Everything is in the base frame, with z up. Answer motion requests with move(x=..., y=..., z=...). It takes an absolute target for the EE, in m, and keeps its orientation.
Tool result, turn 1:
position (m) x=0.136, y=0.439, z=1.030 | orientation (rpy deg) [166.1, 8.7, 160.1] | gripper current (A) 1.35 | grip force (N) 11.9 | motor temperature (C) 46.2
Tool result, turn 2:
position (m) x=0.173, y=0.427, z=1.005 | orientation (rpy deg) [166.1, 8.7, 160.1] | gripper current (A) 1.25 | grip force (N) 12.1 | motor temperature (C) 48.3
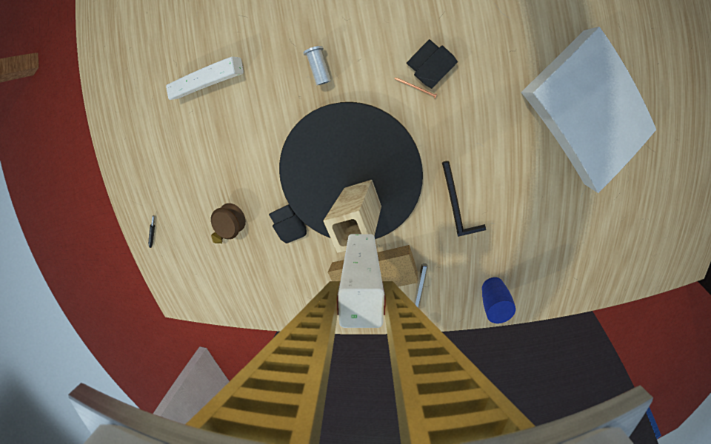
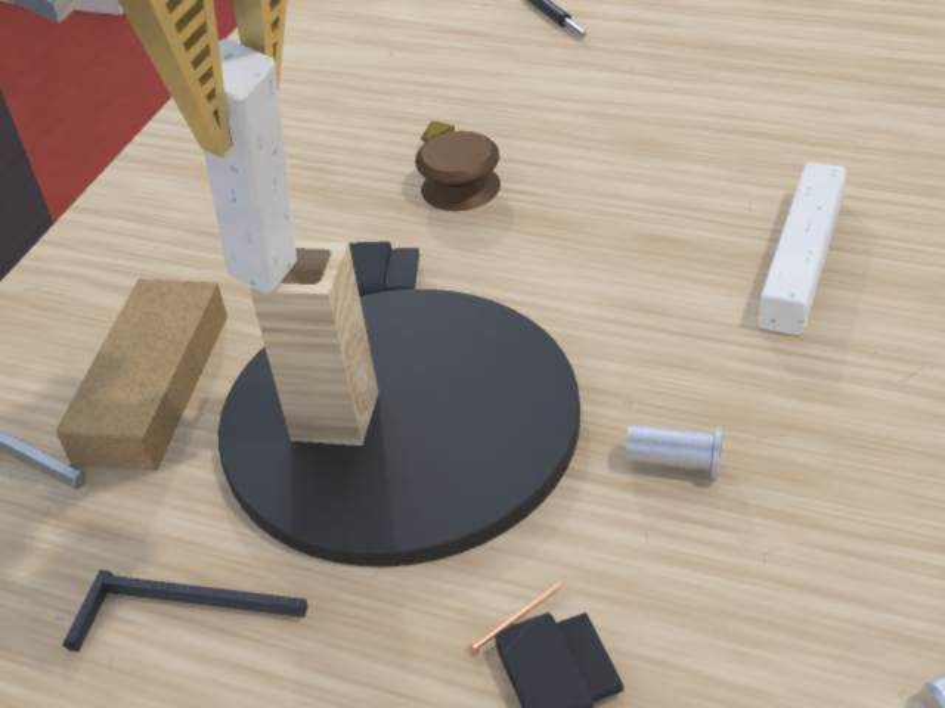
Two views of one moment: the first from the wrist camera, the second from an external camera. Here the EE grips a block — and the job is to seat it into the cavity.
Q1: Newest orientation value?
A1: [166.1, 8.7, 160.1]
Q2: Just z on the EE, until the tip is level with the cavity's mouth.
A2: move(x=0.173, y=0.427, z=0.999)
